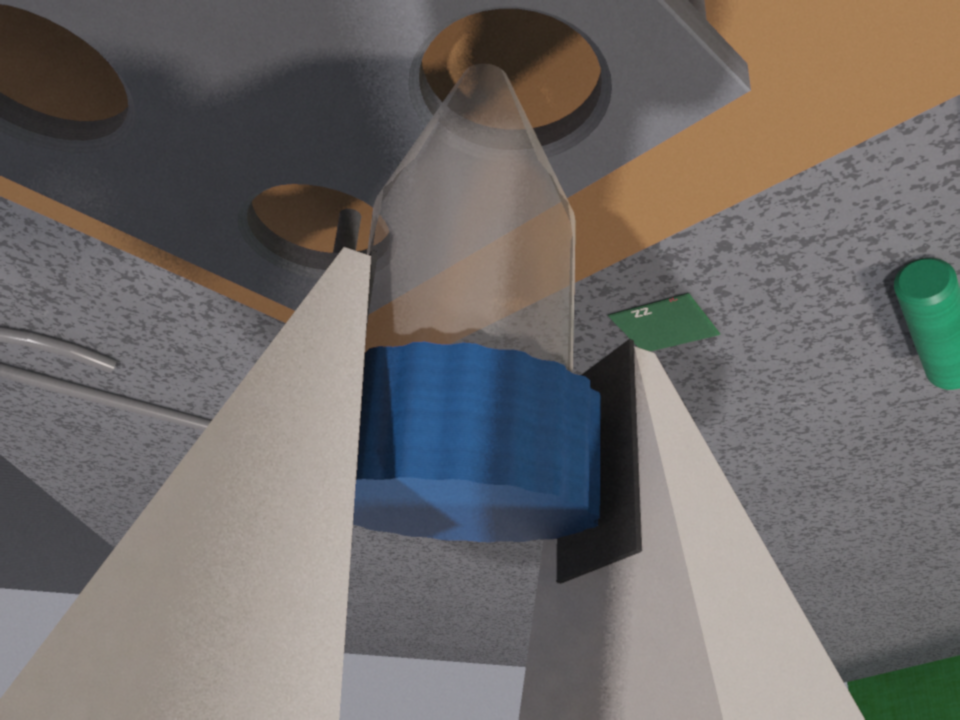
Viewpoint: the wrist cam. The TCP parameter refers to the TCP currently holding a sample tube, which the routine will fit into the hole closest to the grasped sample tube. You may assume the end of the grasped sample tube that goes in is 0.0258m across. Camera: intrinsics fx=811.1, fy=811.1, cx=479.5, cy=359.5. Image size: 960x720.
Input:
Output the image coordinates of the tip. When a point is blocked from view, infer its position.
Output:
[484, 80]

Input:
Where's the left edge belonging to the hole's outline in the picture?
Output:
[418, 86]

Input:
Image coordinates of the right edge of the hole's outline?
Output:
[600, 99]

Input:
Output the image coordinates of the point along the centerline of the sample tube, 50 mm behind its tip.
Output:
[459, 422]

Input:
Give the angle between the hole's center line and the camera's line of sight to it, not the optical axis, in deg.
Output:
44 degrees

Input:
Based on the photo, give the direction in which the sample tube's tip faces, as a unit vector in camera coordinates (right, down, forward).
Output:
[0.06, -0.92, 0.38]

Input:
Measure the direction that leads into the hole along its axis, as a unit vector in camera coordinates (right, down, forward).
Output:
[0.06, -0.88, 0.47]

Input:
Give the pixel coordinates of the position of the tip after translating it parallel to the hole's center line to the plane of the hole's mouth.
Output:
[485, 71]

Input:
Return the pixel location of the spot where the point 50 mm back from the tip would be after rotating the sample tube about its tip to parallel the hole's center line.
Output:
[458, 407]

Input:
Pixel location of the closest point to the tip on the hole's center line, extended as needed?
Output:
[508, 101]

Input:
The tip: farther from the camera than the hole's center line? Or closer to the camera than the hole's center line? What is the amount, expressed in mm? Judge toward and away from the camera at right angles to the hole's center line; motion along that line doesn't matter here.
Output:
closer, 3.6 mm

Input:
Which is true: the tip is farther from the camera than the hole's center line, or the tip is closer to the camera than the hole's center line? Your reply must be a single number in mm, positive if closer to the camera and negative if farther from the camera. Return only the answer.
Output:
3.6

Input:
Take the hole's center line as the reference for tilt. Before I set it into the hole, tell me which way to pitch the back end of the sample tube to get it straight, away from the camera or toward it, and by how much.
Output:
Toward the camera by 6°

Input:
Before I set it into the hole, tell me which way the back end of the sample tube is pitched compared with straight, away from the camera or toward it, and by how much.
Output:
Away from the camera by 6°

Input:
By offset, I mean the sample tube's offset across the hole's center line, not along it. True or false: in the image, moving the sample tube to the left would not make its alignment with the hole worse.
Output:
False

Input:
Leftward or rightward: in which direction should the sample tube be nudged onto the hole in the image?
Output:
Rightward
